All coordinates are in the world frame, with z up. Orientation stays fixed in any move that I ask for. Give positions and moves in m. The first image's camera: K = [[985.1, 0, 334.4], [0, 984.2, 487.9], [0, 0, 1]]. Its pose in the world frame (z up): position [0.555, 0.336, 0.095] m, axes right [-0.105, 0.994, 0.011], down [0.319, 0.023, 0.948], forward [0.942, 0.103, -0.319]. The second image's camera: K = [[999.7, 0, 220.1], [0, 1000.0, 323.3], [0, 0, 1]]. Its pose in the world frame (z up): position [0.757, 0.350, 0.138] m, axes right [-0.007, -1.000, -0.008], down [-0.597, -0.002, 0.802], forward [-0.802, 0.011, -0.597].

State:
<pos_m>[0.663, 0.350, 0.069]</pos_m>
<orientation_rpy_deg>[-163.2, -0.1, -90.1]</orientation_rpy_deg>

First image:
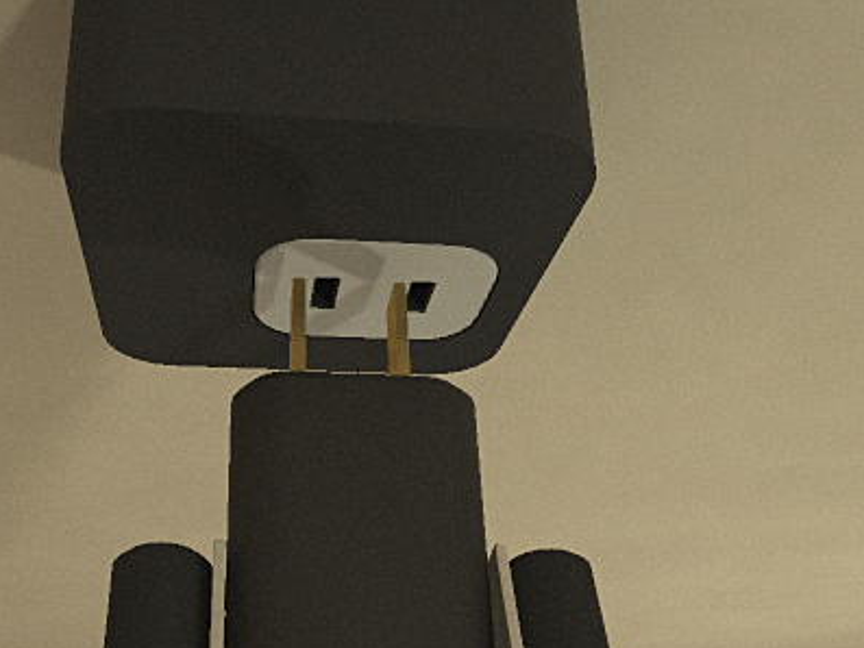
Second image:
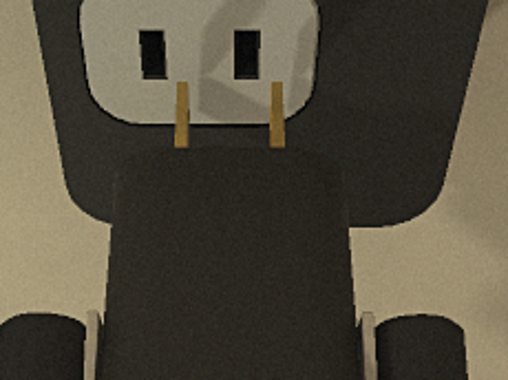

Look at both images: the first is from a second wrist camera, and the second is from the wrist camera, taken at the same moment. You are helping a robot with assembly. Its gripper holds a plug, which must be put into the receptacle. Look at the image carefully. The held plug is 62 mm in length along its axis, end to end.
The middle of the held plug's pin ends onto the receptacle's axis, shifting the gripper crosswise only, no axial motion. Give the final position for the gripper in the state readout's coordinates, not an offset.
[0.668, 0.354, 0.069]

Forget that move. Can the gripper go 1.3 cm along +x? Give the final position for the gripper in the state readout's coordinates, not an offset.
[0.676, 0.350, 0.069]
